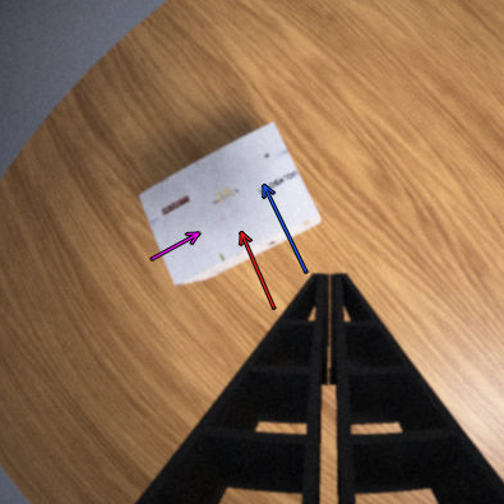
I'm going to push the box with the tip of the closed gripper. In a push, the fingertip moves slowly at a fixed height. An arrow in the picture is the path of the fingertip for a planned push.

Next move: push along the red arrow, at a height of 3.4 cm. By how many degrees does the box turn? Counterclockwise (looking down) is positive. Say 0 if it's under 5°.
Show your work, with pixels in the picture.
The push goes from [274, 308] to [241, 233].
In the picture, it goes mostly up.
The center of mass is at [235, 209]. Projected to the push's height, it's at [231, 207].
The push's line passes through the center of mass.
Pushing up, through the center of mass, slides it with almost no turn.
Answer: 0
